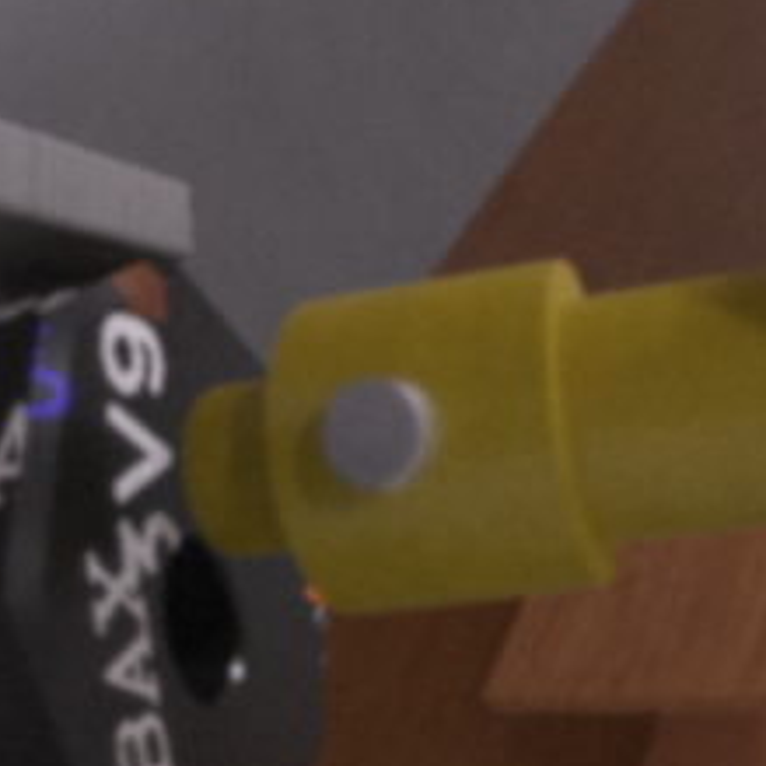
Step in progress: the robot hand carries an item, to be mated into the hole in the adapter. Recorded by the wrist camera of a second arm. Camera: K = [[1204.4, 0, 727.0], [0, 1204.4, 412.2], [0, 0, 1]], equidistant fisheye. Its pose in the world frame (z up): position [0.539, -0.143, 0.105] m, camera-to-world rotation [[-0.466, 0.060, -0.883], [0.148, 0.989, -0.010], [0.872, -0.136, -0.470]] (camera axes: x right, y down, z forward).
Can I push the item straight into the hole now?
Not yet. Move the item 9.6 mm down in the image and 4.8 mm farther from the camera. Then guide it straight in.
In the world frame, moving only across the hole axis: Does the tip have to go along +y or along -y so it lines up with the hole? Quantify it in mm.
+y, 9.8 mm
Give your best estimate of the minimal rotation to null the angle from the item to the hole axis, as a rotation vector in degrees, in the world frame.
[1, -2, 0]
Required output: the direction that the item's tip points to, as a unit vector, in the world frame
[0.42, -0.01, -0.91]
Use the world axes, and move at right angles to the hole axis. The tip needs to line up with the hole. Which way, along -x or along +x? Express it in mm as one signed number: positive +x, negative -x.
-3.9
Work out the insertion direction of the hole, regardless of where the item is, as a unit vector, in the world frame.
[0.44, 0.00, -0.90]
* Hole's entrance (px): [205, 619]
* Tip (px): [222, 472]
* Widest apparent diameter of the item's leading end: 162 px
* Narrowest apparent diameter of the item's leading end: 73 px
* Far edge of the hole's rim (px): [239, 611]
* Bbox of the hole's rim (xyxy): [165, 539, 241, 701]
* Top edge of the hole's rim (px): [193, 538]
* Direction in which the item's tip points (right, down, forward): [-0.99, 0.14, 0.06]
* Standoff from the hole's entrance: 5.3 mm
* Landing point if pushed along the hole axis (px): [153, 483]
